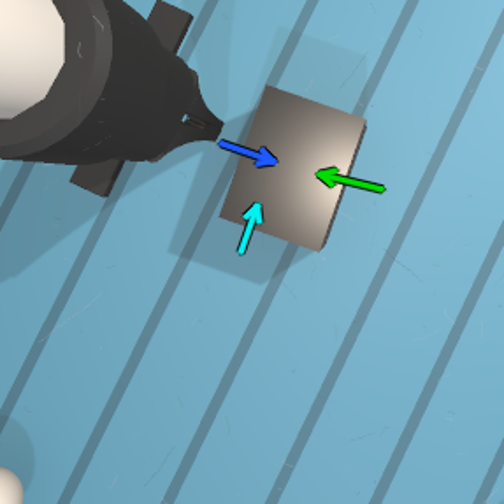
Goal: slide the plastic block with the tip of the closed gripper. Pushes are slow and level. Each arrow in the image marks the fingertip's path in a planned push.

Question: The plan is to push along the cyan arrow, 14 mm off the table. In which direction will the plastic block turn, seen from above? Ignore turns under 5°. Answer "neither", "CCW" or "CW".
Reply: CW
